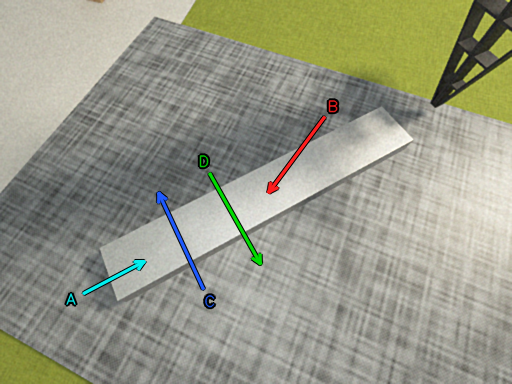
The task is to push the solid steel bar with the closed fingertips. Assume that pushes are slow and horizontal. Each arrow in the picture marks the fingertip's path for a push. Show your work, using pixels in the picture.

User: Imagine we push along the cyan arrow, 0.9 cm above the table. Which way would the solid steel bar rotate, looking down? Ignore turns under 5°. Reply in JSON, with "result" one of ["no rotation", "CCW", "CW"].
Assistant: Center of mass: [268, 193]
Path: [83, 293] to [143, 261]
Looking along the push, its line passes 0.3 cm right of the center of mass.
That leaves almost no lever to turn it.
Answer: {"result": "no rotation"}
